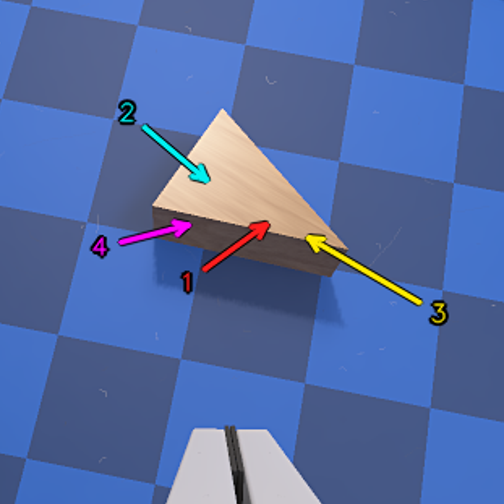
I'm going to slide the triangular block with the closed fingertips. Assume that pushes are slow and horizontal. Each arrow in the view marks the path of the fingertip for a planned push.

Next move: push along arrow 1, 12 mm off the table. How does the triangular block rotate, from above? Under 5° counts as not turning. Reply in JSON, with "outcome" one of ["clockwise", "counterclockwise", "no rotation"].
{"outcome": "counterclockwise"}

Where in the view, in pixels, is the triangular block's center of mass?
(236, 203)

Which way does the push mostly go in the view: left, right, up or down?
right

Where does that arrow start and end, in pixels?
From (204, 269) to (266, 224)
